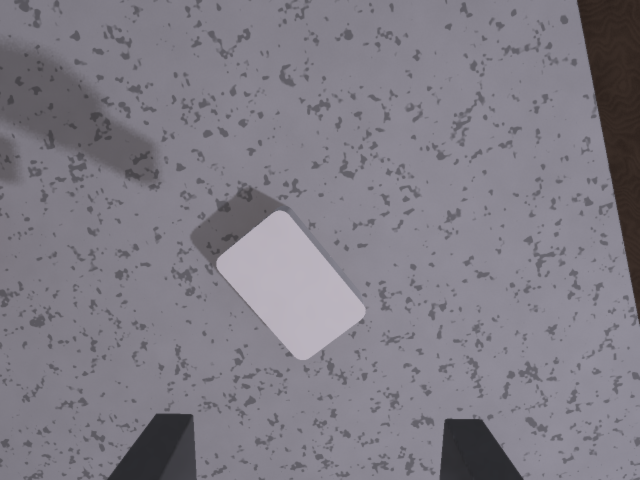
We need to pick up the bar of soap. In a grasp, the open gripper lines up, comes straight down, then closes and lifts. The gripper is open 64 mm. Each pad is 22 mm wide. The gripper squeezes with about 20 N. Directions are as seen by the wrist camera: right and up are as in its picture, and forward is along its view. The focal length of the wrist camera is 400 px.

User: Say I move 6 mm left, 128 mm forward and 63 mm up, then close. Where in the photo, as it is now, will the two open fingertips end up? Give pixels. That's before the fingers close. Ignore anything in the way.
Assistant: (253, 226) and (364, 227)

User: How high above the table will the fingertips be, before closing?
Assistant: 11 mm

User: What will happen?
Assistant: A finger hits the bar of soap on the way in.

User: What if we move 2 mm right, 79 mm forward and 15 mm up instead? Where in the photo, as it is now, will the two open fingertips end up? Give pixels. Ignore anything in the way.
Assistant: (253, 326) and (392, 328)

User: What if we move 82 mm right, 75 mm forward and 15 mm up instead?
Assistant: (431, 329) and (574, 331)

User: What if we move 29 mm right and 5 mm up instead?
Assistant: (307, 432) and (553, 437)

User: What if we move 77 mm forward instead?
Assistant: (248, 361) and (389, 364)
